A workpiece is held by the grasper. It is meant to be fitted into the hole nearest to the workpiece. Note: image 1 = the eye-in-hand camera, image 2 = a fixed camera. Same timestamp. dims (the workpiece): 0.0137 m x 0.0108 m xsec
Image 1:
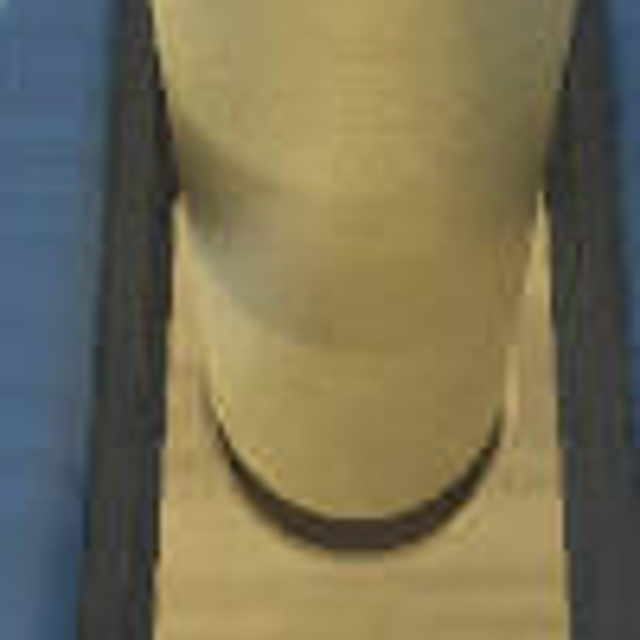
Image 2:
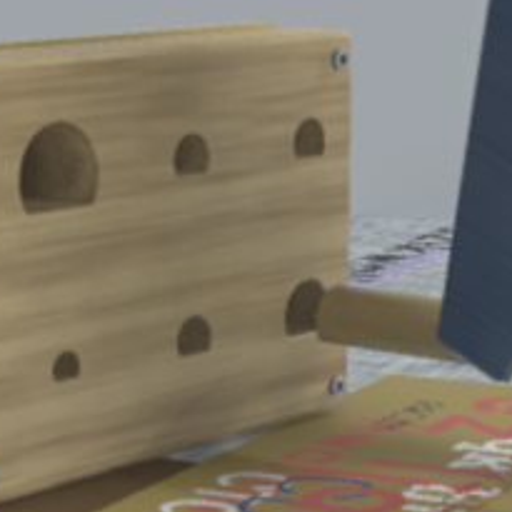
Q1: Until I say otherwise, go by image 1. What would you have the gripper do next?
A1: It's lined up and straight, so slide it straight in.
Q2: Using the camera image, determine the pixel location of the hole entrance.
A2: (360, 384)
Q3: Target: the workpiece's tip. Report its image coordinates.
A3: (358, 351)
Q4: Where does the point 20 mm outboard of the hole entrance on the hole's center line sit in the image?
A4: (361, 286)
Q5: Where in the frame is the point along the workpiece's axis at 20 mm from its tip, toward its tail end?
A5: (359, 245)
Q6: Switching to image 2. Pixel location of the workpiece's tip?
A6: (335, 318)
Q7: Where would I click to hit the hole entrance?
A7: (308, 314)
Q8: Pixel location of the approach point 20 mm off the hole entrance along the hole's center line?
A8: (385, 325)
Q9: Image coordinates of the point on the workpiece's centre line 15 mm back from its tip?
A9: (393, 326)
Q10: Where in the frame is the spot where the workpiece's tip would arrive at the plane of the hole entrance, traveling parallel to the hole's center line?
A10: (308, 314)
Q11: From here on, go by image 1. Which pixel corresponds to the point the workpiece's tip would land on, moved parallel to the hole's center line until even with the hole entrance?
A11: (357, 384)
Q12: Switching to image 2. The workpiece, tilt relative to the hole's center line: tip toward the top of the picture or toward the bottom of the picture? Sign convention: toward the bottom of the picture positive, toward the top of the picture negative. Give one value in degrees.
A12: 0.0
